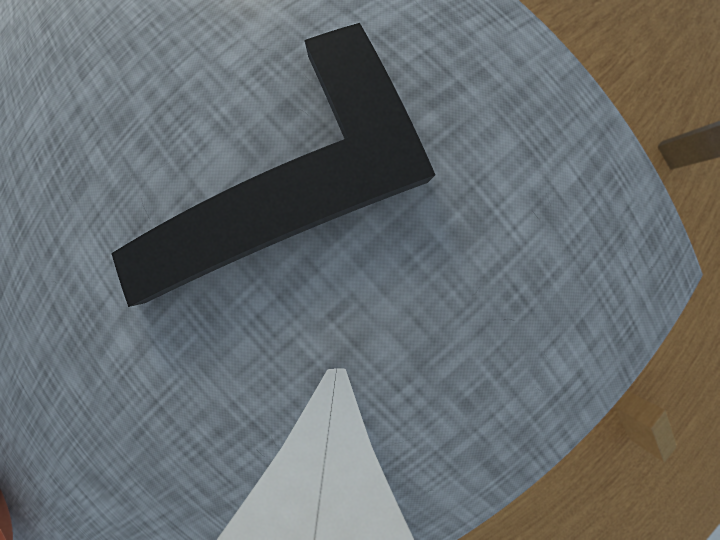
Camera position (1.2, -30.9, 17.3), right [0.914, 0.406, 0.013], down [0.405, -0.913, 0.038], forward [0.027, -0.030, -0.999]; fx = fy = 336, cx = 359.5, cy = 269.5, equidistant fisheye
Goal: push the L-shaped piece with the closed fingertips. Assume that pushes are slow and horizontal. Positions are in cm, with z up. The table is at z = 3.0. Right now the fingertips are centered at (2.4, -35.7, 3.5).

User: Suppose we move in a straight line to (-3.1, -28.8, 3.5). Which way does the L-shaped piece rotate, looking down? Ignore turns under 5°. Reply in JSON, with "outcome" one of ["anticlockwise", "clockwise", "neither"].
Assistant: {"outcome": "neither"}
